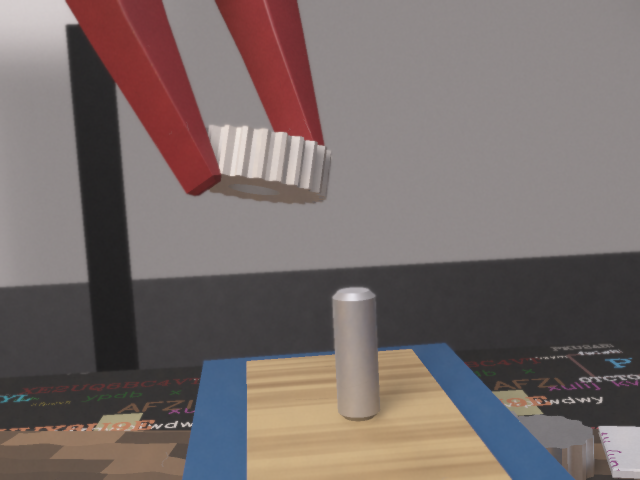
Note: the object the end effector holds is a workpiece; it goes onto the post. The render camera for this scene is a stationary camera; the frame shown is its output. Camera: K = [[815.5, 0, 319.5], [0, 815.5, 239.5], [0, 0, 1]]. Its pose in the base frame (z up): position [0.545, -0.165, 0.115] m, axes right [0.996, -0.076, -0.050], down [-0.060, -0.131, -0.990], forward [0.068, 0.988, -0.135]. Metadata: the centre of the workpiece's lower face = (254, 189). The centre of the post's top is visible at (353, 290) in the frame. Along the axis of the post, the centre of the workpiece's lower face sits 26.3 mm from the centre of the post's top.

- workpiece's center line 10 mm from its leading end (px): (259, 153)
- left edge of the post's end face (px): (338, 291)
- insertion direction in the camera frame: [0.05, 0.99, 0.14]
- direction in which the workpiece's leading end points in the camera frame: [-0.13, 0.99, -0.11]
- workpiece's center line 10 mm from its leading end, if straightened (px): (251, 151)
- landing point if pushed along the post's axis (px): (260, 287)
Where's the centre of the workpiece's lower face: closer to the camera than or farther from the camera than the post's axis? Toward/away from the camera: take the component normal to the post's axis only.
farther
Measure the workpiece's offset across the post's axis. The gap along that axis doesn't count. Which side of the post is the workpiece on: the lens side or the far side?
the far side
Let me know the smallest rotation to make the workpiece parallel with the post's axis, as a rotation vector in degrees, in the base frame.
[13, -11, 0]
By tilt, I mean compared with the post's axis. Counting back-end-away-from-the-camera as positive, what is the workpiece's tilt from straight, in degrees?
14 degrees
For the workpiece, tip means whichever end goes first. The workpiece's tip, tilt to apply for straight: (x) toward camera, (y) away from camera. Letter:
y
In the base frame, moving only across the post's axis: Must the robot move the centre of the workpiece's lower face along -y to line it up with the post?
yes
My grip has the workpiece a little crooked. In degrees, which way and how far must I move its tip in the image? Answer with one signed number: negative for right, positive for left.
-10°
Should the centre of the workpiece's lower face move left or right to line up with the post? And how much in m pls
0.0245 m right
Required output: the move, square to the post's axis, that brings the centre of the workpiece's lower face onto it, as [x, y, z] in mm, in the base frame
[23.9, -12.7, 0.0]
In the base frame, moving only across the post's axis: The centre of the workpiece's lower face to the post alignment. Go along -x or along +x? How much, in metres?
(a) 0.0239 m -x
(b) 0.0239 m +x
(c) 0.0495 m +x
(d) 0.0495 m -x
b
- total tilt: 17°
